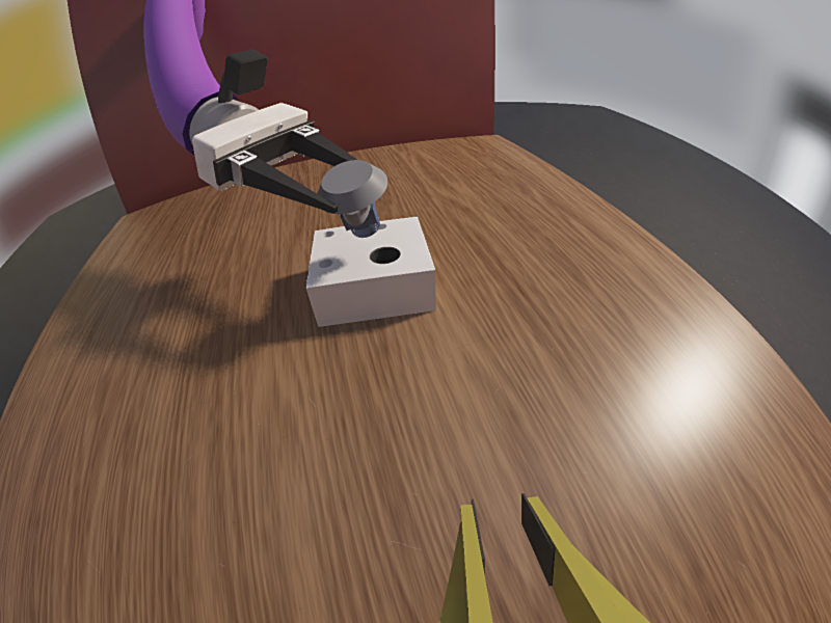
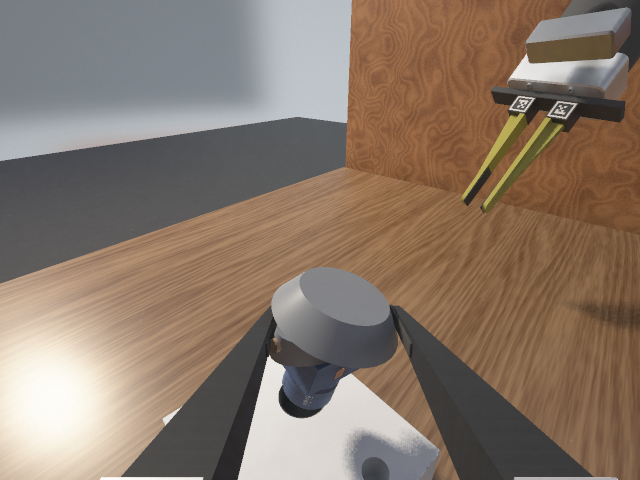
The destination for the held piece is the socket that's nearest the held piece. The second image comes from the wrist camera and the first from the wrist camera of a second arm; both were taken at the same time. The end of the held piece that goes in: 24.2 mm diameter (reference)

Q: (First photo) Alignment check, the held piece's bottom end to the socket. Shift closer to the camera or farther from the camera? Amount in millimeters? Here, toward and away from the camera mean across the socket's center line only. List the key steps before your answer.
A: The first photo: leading end at (365, 227), socket at (384, 255)
The second photo: leading end at (306, 387), socket at (303, 394)
Let g be the gap along the axis, d the offset away from the first photo's camera, and s the offset to the right in the first photo
s ≈ -12.3 mm
In the first photo it looks 24.1 mm out along the axis: 0.84 g + 0.55 d + 0.01 s = 24.1
In the second photo it looks 3.1 mm out along the axis: 0.59 g - 0.49 d + 0.64 s = 3.1
Solving: g = 24.3 mm, d = 6.9 mm
So: closer, 6.9 mm
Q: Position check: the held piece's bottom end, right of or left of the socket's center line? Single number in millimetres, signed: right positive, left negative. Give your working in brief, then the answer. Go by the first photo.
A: Leading end at (365, 227), socket at (384, 255)
Gap along the axis ≈ 24.5 mm
Pushed straight in, it lands at (369, 252)
Its miss has a component of 14.7 px left
Scale that way ≈ 1.2 px/mm
Offset = 14.7 / 1.2 = 12.2 mm
So: -12.2
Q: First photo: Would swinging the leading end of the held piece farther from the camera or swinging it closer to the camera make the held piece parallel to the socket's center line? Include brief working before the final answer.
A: If it were straight, the held piece would be seen about 62° from end-on
It's seen about 47° from end-on
Its upper end leans 62 - 47 = 15° closer to the camera, so its leading end points farther from the camera
So: closer
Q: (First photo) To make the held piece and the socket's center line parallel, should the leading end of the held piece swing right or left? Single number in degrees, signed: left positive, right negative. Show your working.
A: Leading end at (365, 227)
50 mm back along its center line: (348, 180)
If it were straight, that would be at (357, 169)
The difference has a component of 10.2 px left
At about 1.39 px/mm, that's 10.2 / 1.39 = 7.3 mm
Its upper end leans asin(7.3 / 50) = 8° that way, so its leading end points right
So: 8
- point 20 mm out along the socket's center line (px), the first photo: (382, 234)
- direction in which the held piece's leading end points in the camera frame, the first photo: [0.16, 0.50, 0.85]
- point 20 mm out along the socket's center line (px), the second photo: (302, 369)
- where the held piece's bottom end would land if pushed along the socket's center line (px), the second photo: (307, 419)
